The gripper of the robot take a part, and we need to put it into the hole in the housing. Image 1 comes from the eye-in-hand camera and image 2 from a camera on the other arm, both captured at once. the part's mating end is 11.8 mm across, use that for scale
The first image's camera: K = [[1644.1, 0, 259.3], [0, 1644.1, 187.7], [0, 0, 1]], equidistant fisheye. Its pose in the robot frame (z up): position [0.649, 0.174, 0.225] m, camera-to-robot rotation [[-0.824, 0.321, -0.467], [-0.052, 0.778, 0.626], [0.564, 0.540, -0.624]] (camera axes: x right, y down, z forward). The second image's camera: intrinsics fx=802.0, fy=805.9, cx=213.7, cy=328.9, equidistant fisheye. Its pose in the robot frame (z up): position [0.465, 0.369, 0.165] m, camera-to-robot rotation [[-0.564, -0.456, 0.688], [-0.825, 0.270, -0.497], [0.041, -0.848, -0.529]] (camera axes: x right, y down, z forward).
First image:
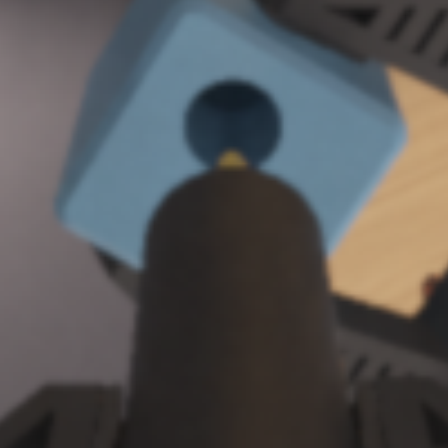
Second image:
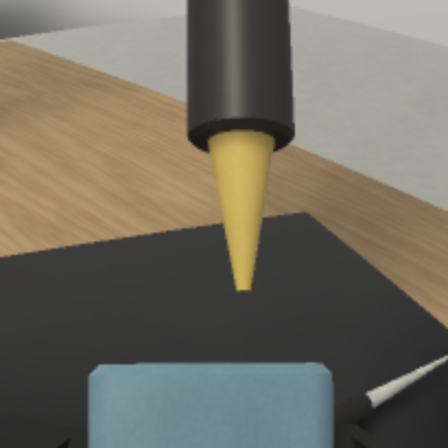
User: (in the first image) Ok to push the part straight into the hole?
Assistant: Yes. It's lined up and straight, so push it straight in.
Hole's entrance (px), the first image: (232,127)
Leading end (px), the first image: (231,162)
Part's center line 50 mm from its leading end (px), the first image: (236,346)
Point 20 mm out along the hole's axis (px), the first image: (233,180)
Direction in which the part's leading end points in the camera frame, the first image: [-0.02, -0.35, 0.94]
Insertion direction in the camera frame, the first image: [-0.02, -0.35, 0.94]
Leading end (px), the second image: (243,291)
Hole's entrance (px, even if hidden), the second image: (245,370)
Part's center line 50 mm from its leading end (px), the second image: (238,24)
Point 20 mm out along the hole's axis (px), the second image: (243,253)
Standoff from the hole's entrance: 1.35 cm
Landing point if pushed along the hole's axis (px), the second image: (244,371)
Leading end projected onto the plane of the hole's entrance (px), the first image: (230,126)
